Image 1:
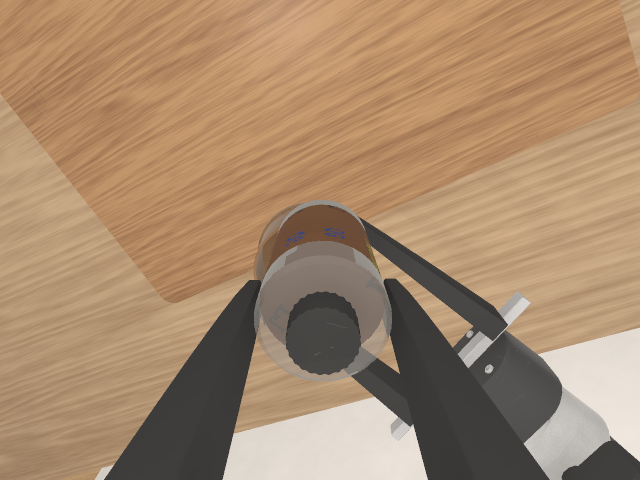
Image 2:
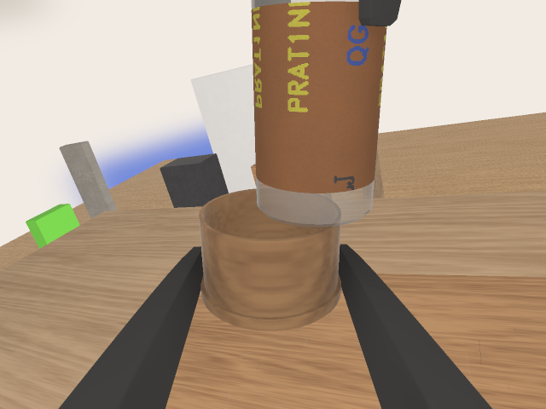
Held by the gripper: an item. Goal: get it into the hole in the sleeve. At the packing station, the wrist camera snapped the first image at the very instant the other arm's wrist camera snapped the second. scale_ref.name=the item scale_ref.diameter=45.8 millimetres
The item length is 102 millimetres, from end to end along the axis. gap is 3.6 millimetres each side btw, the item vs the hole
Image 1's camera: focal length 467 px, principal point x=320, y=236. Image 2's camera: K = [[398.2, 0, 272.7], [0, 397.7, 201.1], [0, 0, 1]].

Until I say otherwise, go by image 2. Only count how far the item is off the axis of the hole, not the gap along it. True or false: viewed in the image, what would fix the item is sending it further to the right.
False
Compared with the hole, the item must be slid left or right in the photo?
Left
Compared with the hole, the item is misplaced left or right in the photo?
Right
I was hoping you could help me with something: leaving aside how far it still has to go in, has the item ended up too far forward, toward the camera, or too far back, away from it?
back
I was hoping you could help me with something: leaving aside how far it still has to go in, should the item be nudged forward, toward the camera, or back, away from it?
forward
